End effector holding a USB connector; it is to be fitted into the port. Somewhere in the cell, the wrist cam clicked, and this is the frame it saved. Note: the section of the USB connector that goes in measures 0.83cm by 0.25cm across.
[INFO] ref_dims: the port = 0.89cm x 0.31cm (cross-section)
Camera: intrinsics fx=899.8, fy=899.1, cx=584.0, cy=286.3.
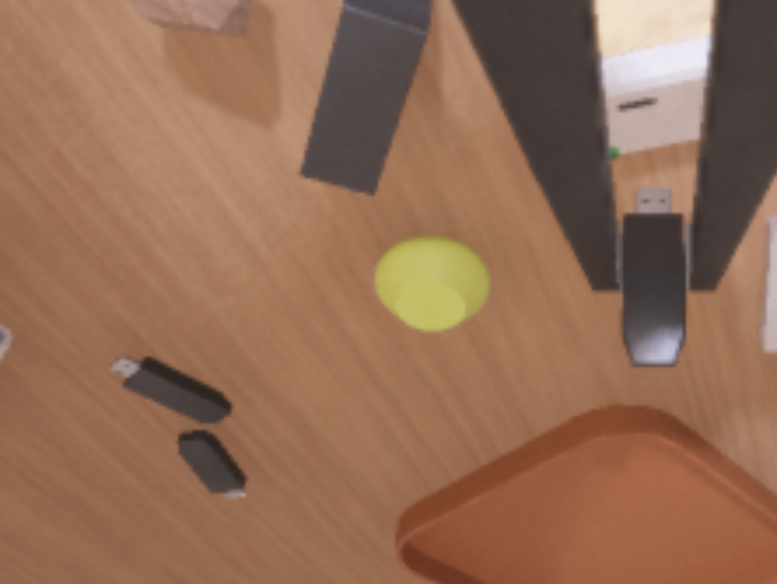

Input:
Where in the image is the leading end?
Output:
(654, 189)
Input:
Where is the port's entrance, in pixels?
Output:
(637, 104)
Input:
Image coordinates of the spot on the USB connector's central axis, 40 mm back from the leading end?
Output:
(653, 360)
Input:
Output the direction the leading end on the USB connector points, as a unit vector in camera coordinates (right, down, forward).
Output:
[0.03, -0.94, 0.33]
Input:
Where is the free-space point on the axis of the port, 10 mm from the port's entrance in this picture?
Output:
(644, 143)
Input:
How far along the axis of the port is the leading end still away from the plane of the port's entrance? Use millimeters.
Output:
22.8 mm
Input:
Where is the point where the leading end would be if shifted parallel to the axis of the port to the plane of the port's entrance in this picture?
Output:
(637, 98)
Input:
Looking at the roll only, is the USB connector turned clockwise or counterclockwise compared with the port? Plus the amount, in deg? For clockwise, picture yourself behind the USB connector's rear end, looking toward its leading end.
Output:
Hard to tell from this view: somewhere between 33° clockwise and 12° counterclockwise. A closer look or another angle would help.
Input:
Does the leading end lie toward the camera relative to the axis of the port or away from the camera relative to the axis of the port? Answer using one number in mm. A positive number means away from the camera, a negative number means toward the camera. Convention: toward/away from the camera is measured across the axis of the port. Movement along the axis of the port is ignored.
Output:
-2.8
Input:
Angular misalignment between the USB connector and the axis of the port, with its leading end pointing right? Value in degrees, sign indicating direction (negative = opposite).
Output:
10
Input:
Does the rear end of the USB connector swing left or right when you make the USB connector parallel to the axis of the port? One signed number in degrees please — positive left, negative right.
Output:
-10
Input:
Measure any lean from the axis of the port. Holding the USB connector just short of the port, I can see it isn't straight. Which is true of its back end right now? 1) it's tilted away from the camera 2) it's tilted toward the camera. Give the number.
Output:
2
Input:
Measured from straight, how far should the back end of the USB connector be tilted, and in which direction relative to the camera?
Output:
6°, away from the camera
